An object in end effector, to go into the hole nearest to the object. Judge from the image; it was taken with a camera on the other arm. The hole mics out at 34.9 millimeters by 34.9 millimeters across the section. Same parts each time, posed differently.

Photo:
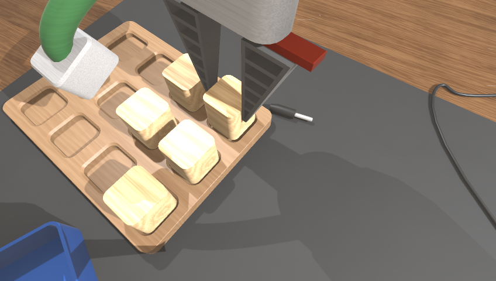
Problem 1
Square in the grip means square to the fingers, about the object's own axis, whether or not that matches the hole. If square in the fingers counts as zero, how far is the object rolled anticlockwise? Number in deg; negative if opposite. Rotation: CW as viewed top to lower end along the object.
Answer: 0
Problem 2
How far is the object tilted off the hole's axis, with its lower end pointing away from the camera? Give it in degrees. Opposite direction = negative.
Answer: 0
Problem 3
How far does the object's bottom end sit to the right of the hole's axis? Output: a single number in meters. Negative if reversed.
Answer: 0.000
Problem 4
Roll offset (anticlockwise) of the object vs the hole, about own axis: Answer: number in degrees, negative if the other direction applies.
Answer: 0
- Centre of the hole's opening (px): (232, 119)
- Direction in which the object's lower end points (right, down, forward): [0.00, 0.46, 0.89]

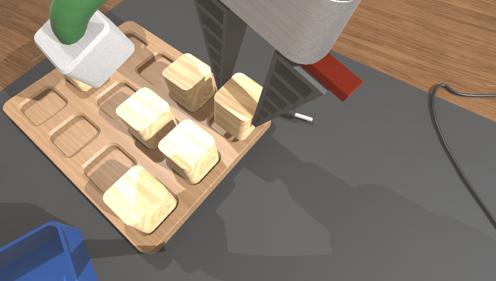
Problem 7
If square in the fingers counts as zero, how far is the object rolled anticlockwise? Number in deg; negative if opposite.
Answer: 9
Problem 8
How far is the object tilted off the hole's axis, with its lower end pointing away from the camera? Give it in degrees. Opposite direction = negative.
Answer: 6
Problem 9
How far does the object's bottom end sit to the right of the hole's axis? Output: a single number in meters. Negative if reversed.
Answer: 0.006
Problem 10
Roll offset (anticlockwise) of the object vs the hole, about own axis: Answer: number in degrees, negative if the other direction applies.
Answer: 2
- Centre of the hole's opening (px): (232, 119)
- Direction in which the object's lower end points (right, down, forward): [-0.11, 0.38, 0.92]

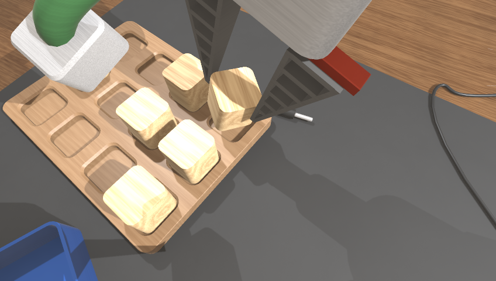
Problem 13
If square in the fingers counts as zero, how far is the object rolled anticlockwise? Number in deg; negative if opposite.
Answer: -32
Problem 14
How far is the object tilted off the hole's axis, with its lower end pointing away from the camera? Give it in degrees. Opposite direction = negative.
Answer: 10
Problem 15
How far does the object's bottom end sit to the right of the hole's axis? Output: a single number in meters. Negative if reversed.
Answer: -0.001
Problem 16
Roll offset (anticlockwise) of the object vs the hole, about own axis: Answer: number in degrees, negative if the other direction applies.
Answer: -32
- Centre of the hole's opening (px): (232, 119)
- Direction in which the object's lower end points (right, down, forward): [-0.20, 0.32, 0.93]

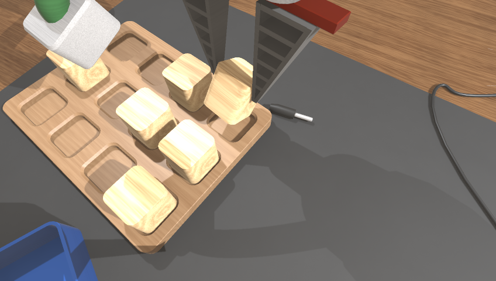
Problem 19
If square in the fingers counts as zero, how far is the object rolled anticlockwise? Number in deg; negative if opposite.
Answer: 2
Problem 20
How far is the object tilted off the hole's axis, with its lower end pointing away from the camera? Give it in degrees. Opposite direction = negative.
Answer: -17
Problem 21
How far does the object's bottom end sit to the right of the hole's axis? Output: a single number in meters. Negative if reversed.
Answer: -0.003
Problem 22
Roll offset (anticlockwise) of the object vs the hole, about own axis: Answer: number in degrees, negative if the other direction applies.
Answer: 0
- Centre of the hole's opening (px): (232, 119)
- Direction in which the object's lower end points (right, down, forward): [-0.39, 0.68, 0.62]

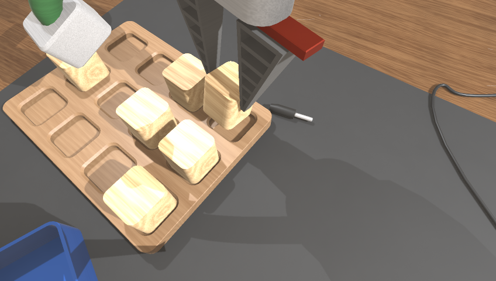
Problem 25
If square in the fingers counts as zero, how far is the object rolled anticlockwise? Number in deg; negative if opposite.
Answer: 6
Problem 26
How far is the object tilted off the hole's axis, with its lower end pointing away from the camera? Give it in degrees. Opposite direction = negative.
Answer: -4
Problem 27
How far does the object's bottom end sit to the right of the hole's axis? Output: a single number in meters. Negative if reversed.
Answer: -0.003
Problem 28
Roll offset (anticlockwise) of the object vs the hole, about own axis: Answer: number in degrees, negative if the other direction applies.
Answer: -3
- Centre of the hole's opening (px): (232, 119)
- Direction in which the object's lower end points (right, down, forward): [-0.17, 0.53, 0.83]

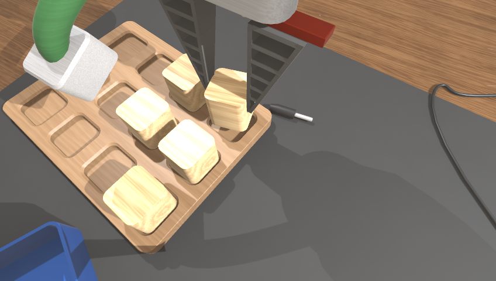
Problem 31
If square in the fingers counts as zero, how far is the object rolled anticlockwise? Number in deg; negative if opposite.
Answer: 14
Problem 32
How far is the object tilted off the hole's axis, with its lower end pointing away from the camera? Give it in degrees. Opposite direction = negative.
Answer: -2
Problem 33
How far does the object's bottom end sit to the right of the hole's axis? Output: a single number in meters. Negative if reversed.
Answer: 0.002
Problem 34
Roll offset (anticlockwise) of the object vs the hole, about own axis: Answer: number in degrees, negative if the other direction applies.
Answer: 22
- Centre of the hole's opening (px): (232, 119)
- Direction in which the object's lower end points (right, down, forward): [0.04, 0.48, 0.87]

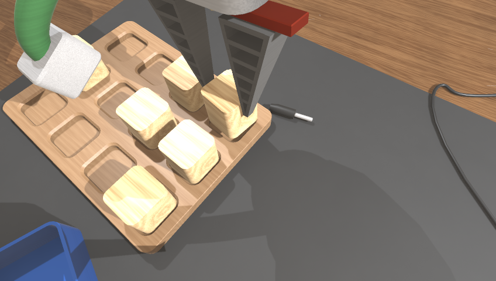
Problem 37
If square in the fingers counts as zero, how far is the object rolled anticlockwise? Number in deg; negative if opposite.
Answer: -6
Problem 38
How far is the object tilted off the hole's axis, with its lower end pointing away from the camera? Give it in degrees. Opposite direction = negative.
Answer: -3
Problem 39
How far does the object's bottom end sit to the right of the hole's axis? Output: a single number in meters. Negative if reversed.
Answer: 0.001
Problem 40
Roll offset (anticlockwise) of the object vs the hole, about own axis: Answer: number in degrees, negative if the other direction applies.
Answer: -6
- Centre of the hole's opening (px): (232, 119)
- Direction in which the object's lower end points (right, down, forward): [0.05, 0.50, 0.87]

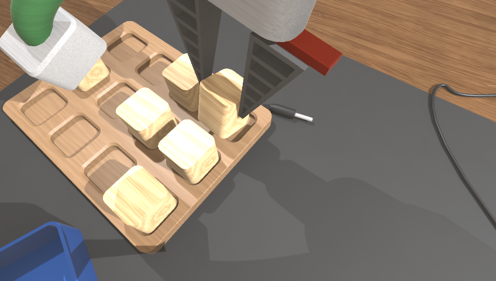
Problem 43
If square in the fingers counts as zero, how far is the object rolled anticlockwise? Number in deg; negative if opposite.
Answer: -5
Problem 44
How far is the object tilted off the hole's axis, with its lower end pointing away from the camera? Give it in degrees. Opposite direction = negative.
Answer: -10
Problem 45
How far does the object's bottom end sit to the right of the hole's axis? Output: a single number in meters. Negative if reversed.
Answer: -0.008
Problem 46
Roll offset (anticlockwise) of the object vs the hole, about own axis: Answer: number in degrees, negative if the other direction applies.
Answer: -3
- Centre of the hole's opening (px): (232, 119)
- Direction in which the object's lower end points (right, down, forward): [-0.18, 0.62, 0.77]
